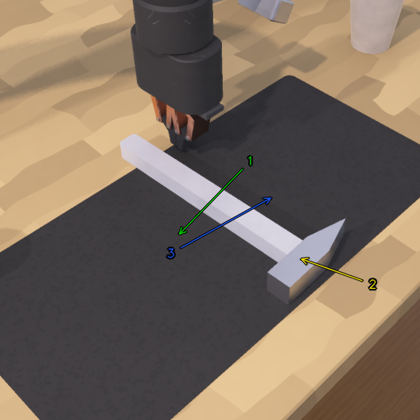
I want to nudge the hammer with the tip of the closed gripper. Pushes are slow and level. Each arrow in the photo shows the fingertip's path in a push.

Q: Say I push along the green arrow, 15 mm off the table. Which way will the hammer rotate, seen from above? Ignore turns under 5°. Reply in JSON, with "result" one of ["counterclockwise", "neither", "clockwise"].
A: {"result": "counterclockwise"}
